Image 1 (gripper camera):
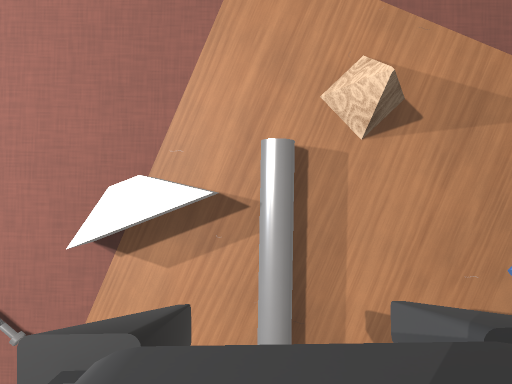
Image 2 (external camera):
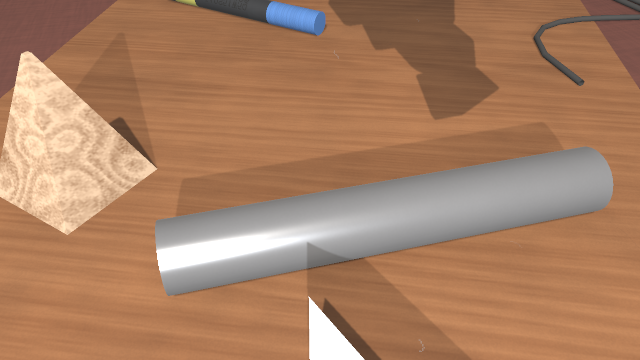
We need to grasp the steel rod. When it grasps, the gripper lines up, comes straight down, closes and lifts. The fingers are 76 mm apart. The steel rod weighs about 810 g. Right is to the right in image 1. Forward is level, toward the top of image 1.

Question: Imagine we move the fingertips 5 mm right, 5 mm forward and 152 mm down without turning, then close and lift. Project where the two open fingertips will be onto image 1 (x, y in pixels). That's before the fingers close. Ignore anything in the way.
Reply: [234, 247] and [325, 246]

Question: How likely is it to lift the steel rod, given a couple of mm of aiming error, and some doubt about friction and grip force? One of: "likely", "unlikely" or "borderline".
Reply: likely

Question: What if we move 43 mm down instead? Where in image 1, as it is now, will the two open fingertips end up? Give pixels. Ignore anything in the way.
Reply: [208, 291] and [357, 288]

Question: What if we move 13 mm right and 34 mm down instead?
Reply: [231, 296] and [389, 293]

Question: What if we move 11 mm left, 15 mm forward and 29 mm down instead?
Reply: [181, 267] and [343, 264]

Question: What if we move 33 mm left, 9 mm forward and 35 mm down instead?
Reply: [139, 276] and [294, 273]

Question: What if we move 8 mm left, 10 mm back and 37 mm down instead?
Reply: [189, 315] and [344, 312]

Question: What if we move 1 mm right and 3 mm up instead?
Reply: [193, 326] and [398, 323]

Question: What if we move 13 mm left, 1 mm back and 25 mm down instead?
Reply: [175, 305] and [341, 302]
